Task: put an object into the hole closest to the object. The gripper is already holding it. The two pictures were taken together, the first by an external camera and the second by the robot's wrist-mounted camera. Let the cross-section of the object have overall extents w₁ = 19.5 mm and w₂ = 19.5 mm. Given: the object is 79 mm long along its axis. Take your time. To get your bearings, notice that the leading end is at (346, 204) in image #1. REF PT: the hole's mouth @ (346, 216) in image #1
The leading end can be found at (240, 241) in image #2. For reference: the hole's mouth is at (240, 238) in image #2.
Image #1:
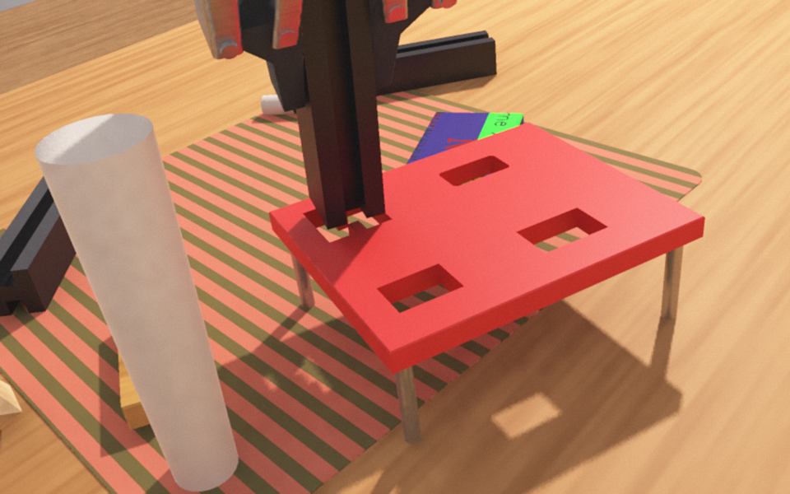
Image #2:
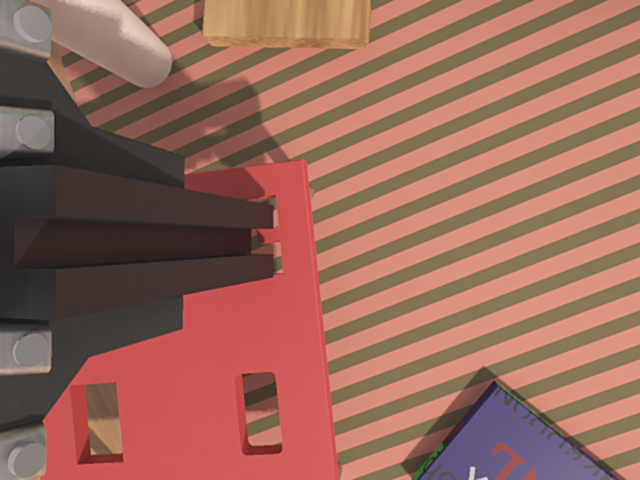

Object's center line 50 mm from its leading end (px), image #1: (330, 64)
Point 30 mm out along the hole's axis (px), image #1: (332, 132)
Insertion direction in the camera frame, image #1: [0.11, 0.83, 0.54]
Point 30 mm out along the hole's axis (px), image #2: (202, 236)
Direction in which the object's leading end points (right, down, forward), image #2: [0.26, 0.00, 0.97]
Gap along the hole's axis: 3.6 mm
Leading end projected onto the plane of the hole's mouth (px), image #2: (243, 241)
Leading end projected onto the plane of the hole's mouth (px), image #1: (348, 214)
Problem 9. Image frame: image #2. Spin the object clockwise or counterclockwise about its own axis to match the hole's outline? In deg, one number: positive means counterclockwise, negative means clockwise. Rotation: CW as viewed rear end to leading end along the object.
6.4
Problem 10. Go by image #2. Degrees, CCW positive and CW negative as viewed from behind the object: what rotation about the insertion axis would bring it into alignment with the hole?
6.4°
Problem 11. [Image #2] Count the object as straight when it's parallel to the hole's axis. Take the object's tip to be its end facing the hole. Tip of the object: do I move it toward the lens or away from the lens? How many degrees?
Away from the lens, 7.1°
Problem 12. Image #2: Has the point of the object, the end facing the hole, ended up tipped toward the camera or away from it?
Toward the camera
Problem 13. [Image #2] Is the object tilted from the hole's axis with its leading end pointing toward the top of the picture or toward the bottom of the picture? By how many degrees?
Up, 0.6 degrees
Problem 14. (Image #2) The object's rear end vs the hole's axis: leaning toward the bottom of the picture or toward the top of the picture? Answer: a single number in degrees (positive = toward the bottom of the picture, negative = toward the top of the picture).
0.6
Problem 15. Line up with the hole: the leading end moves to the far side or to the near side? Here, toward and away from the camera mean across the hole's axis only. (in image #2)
Far side
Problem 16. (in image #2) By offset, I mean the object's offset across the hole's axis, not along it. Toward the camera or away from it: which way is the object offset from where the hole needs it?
Toward
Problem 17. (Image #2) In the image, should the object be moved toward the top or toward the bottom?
Top
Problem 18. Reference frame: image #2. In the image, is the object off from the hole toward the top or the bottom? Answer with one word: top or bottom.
bottom
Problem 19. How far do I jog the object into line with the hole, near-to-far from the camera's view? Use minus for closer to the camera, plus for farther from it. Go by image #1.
-1.0 mm
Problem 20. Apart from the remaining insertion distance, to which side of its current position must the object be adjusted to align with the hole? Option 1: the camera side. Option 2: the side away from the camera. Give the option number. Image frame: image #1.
1
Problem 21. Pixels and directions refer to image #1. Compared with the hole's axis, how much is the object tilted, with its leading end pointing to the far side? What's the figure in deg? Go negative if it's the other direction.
6.8
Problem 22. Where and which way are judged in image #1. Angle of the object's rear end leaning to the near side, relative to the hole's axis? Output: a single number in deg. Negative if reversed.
6.8
